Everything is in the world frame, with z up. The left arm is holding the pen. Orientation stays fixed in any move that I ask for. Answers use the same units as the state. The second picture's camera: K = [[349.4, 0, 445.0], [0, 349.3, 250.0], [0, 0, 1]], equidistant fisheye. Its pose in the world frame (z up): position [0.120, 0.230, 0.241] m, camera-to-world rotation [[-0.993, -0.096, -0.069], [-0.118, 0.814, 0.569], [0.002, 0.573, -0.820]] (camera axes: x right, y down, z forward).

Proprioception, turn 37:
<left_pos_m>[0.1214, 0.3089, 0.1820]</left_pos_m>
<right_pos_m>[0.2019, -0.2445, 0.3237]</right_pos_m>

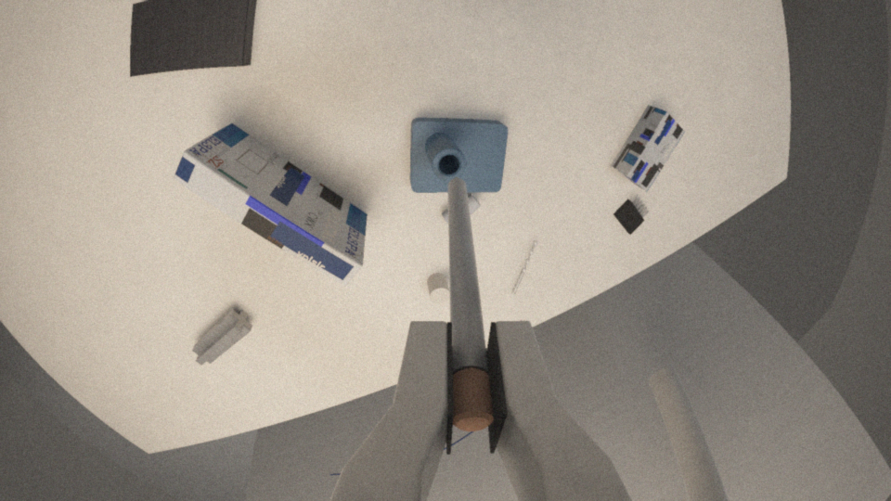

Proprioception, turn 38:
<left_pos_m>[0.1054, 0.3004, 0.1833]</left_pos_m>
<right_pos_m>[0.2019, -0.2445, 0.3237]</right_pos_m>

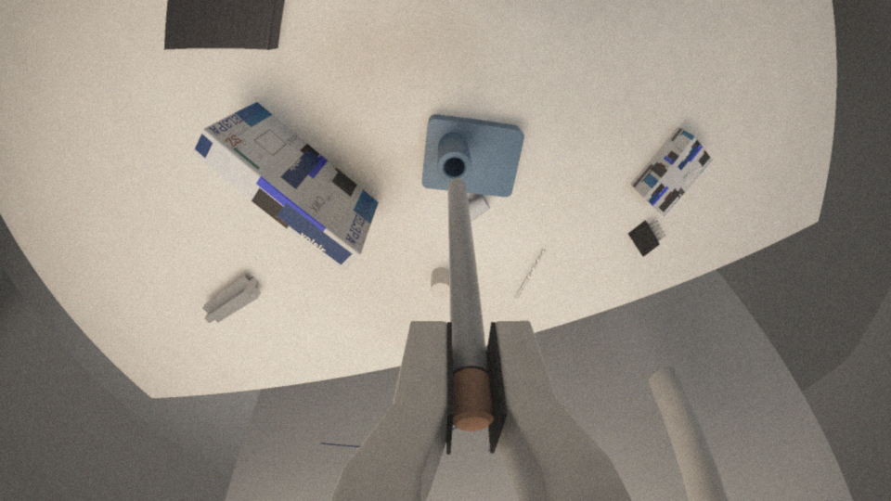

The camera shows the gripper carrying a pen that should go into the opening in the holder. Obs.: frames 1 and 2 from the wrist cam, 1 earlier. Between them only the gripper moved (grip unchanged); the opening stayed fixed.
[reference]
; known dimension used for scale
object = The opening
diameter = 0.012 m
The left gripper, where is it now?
[0.1054, 0.3004, 0.1833]
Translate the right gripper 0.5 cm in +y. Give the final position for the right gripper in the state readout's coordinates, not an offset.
[0.2019, -0.2395, 0.3237]
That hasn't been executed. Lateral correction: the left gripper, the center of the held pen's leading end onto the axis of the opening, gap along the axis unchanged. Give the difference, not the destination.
[0.0007, -0.0004, 0.0000]
